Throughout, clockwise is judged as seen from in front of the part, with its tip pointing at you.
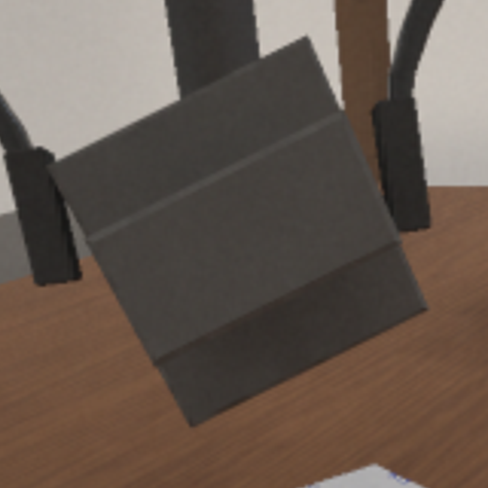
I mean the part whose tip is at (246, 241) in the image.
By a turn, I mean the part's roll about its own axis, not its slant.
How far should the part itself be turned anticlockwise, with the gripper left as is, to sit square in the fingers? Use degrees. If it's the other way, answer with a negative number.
-17
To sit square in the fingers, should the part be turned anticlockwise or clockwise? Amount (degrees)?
17° clockwise
